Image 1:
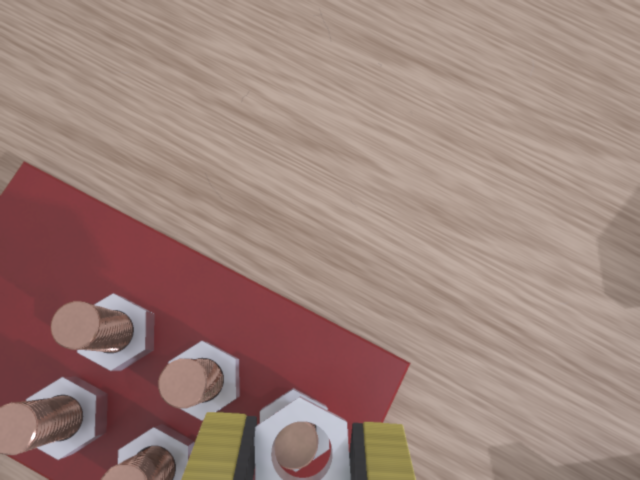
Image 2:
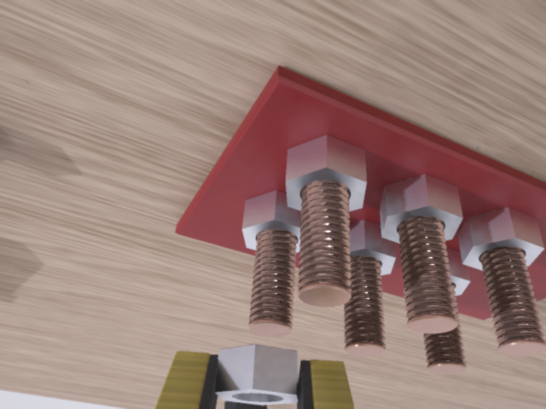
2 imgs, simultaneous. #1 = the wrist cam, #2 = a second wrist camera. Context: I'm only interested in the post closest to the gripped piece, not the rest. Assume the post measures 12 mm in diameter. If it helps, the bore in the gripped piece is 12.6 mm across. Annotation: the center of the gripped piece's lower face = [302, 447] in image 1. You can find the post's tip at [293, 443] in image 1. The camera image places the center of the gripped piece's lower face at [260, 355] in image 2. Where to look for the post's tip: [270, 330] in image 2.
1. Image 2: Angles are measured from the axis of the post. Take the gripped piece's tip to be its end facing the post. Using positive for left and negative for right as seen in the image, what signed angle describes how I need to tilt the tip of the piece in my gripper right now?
-2°
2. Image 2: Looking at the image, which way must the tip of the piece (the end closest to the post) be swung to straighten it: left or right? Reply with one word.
right
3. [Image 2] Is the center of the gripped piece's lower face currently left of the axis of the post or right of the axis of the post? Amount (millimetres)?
left, 2 mm
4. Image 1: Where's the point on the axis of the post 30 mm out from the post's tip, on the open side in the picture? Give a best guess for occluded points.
[292, 467]
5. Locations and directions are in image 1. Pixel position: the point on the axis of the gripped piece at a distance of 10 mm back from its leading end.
[301, 453]
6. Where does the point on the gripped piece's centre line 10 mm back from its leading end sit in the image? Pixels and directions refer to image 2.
[257, 396]
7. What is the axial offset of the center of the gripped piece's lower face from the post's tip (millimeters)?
7 mm
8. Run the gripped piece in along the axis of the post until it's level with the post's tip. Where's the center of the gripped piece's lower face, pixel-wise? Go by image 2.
[262, 329]
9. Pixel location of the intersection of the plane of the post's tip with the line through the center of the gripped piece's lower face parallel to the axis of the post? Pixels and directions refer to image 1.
[302, 443]
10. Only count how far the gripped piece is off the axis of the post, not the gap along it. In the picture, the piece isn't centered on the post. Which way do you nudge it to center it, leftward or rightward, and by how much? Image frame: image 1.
Leftward, 2 mm
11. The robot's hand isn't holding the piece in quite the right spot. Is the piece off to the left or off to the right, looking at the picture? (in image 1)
It's off to the right.
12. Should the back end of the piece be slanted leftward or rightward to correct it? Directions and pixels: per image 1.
It should be slanted rightward.
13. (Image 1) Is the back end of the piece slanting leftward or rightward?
It slants leftward.
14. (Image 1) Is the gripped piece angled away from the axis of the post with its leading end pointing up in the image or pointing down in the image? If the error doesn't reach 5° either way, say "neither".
neither
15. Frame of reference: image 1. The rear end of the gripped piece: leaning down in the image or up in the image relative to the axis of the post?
up
